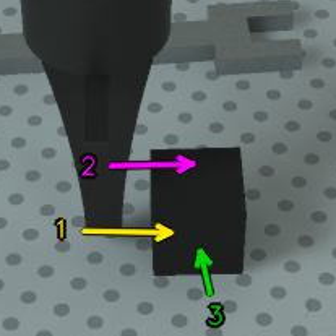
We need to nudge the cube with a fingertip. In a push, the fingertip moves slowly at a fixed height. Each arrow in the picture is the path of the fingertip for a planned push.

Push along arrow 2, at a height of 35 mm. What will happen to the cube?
It slides, and turns clockwise by about 35° (seen from above).
